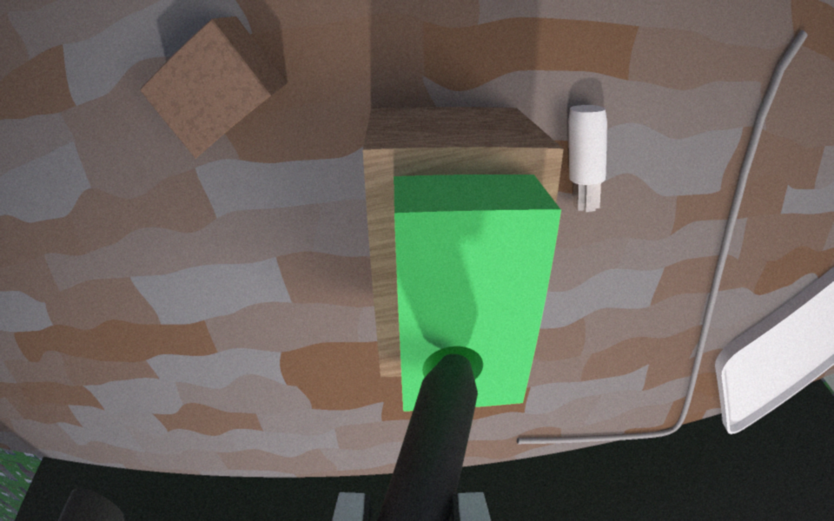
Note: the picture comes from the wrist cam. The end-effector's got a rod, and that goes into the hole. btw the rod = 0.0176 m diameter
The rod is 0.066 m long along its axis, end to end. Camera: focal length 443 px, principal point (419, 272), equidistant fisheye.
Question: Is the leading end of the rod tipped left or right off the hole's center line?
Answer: Right
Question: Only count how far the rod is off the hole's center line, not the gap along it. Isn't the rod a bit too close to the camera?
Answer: Yes
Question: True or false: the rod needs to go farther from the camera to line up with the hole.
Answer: True
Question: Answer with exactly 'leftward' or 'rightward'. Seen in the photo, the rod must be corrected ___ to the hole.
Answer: leftward
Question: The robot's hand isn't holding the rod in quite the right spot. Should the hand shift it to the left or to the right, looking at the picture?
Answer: It should shift it to the left.
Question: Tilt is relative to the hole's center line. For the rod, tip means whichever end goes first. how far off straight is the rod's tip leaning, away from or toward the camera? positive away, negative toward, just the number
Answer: -4°
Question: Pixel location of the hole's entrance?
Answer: (453, 368)
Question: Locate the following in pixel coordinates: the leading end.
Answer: (456, 363)
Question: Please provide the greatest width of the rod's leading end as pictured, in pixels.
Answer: 30
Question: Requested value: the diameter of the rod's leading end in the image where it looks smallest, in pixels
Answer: 18
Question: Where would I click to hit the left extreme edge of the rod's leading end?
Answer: (441, 362)
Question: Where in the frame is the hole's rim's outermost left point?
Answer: (422, 373)
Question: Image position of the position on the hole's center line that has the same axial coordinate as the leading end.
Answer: (454, 379)
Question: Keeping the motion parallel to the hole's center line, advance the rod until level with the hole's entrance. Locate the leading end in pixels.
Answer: (454, 351)
